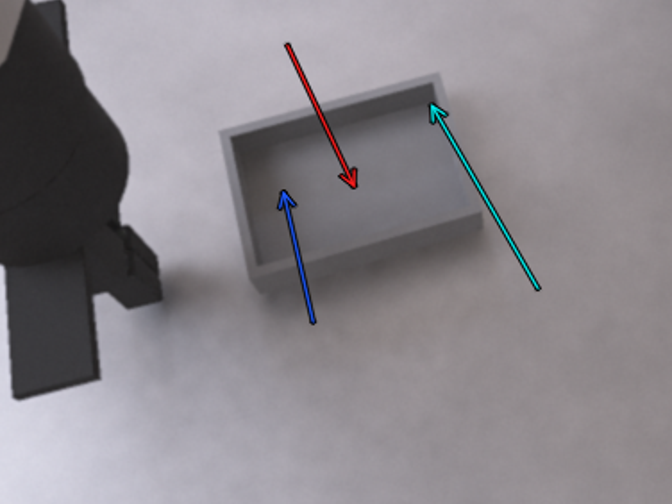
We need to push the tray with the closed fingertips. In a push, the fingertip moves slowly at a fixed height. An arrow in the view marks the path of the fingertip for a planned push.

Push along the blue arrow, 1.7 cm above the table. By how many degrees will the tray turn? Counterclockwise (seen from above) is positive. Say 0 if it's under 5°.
-34
